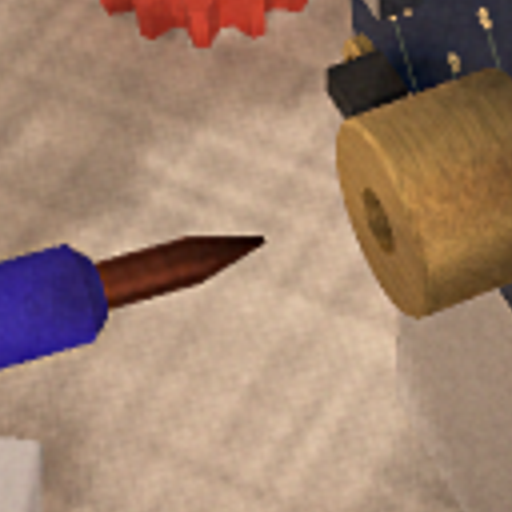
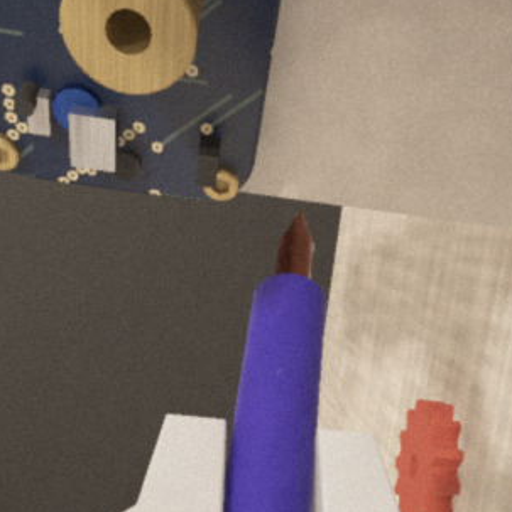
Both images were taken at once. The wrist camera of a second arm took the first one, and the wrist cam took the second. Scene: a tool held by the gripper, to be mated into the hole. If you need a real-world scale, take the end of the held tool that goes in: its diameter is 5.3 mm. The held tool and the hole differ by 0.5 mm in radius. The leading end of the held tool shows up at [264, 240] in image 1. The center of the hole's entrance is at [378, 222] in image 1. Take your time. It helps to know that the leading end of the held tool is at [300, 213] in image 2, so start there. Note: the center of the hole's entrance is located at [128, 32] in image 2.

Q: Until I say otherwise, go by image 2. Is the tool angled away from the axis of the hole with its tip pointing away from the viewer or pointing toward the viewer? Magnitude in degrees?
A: Toward, 2.0 degrees
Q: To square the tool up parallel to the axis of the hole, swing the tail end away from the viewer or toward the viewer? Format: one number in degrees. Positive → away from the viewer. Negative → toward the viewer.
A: -2.0
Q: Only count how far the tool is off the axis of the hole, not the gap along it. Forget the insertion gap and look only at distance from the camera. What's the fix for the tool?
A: Move it toward the camera.
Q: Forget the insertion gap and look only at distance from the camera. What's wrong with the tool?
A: Too far from the camera.
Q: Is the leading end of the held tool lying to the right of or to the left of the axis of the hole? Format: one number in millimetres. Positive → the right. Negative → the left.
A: 27
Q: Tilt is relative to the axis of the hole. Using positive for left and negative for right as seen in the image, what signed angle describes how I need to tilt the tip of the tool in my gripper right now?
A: 4.7°
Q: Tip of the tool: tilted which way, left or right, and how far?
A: 4.7° to the right
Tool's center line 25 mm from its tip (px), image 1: [35, 305]
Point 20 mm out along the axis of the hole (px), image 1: [161, 304]
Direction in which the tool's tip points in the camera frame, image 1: [0.91, -0.30, 0.29]
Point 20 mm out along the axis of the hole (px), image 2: [106, 109]
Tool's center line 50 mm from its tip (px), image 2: [269, 472]
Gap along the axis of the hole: 2 mm
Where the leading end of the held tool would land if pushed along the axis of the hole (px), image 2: [299, 205]
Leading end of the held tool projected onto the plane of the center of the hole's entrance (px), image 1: [282, 233]
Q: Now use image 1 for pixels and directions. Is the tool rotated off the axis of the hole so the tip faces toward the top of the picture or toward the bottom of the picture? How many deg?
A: Down, 4.5 degrees
